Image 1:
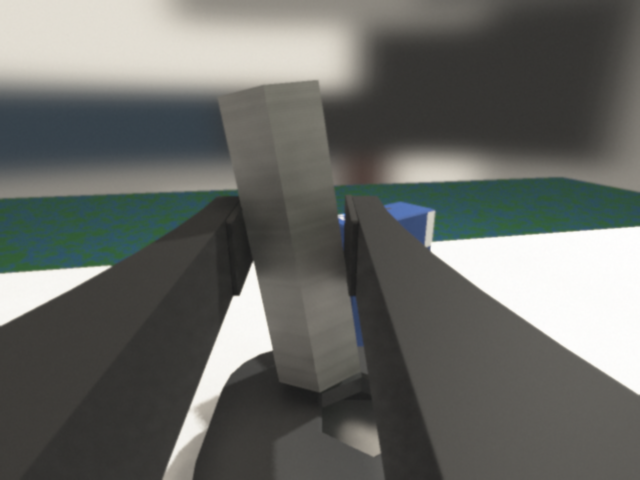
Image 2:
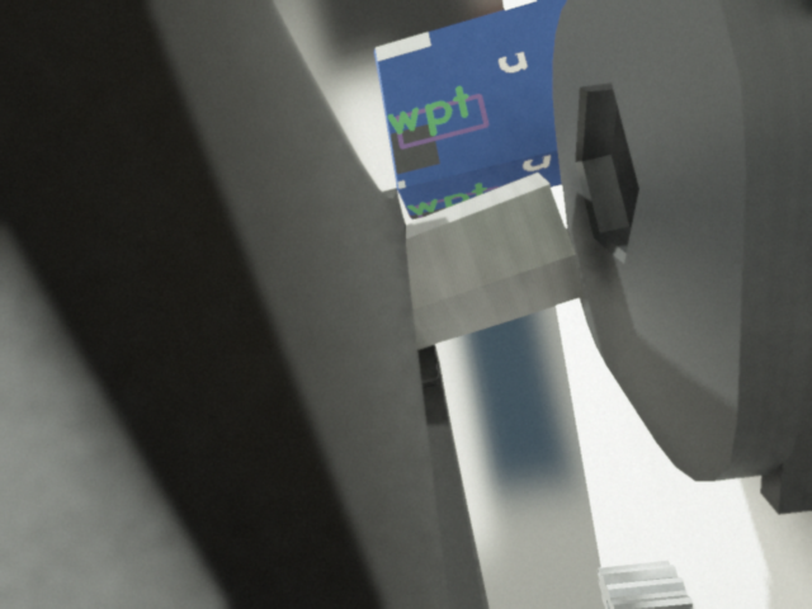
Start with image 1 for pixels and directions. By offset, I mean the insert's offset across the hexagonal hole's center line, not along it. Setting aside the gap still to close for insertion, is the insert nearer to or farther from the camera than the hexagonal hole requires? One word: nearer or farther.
farther
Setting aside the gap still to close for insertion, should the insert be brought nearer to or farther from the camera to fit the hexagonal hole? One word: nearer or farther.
nearer
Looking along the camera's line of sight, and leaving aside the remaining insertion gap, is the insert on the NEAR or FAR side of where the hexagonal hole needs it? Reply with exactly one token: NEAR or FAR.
FAR
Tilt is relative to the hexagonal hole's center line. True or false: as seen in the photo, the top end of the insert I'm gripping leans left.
True
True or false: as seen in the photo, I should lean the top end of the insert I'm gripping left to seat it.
False
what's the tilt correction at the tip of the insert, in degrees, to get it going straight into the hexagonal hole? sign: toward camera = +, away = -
-1.9°
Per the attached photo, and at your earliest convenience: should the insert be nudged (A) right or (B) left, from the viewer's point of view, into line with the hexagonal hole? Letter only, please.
A
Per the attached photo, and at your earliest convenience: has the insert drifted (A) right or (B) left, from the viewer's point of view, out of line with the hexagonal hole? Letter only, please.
B
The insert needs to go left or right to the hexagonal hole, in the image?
Right
